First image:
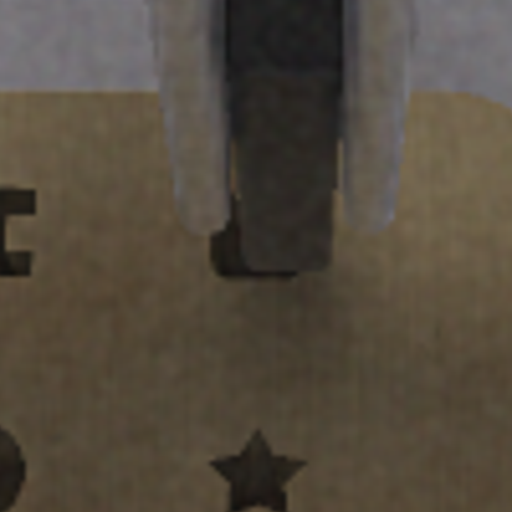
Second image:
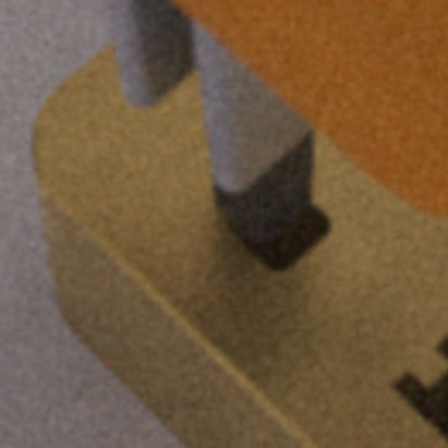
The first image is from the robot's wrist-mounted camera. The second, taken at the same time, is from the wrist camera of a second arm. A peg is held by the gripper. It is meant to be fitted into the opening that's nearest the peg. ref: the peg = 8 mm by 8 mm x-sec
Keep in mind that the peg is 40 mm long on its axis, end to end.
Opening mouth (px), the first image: (257, 234)
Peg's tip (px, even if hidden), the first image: (287, 231)
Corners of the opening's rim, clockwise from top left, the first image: (211, 190), (304, 191), (305, 278), (210, 278)
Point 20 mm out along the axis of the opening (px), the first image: (252, 144)
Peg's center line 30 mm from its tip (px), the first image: (284, 83)
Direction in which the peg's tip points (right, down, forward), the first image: [-0.05, 0.50, 0.86]
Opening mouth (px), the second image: (279, 224)
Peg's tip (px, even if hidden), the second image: (263, 200)
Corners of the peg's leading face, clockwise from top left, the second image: (212, 200), (264, 156), (313, 201), (262, 245)
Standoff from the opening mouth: 1.3 mm
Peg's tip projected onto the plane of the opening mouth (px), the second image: (263, 206)
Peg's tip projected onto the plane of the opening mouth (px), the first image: (287, 236)
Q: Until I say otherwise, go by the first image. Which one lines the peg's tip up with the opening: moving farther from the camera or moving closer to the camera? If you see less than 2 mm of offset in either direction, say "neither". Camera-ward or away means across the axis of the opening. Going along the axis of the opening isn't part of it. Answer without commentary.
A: neither
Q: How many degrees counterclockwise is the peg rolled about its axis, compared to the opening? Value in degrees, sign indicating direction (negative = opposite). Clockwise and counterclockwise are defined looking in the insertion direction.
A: 0.9
